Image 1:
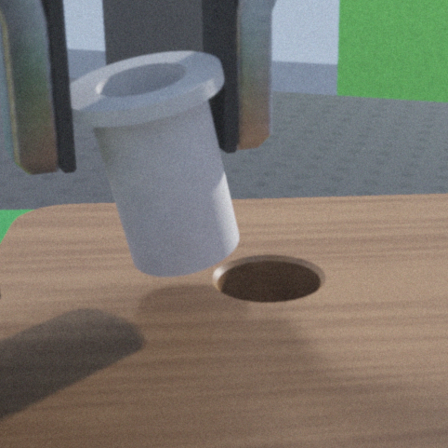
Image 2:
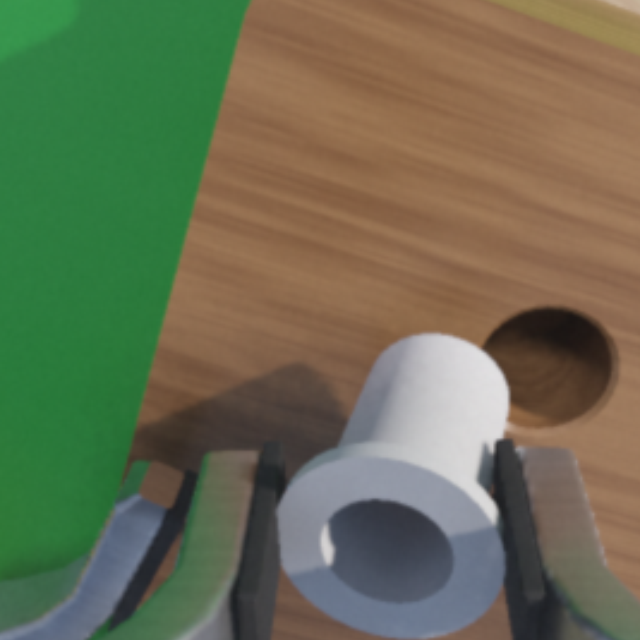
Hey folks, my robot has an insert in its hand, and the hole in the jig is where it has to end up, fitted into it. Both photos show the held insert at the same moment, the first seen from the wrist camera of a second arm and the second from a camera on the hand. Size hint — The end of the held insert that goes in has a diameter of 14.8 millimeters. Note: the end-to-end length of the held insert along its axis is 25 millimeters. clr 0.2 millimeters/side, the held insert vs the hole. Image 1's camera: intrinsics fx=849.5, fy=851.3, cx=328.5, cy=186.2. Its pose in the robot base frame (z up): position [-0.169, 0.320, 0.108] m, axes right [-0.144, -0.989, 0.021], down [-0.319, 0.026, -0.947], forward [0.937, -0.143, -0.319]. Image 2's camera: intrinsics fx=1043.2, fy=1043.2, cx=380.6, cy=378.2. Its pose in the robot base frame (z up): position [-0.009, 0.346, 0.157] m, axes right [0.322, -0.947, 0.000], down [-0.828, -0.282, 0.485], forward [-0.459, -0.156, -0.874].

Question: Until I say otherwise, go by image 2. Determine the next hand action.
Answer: Tilt the insert's back end 13.0° right, pivoting on its tip. Move the insert 12 mm right and 3 mm away from the camera. Then guide it straight in.
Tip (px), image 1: [186, 246]
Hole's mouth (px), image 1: [269, 277]
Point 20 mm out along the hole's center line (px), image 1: [269, 145]
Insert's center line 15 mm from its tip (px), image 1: [160, 149]
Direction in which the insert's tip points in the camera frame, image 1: [0.15, 0.88, 0.45]
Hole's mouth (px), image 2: [544, 373]
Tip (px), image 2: [437, 396]
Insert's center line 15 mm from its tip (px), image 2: [409, 483]
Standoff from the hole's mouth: 7 mm
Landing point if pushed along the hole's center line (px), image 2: [434, 366]
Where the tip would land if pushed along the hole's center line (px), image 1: [187, 289]

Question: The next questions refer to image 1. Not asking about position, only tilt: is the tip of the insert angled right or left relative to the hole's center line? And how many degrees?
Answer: 10.6° right

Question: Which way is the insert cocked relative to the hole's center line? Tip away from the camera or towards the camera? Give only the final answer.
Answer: Away

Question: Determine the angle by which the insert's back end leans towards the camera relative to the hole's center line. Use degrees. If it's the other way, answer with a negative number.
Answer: 7.5
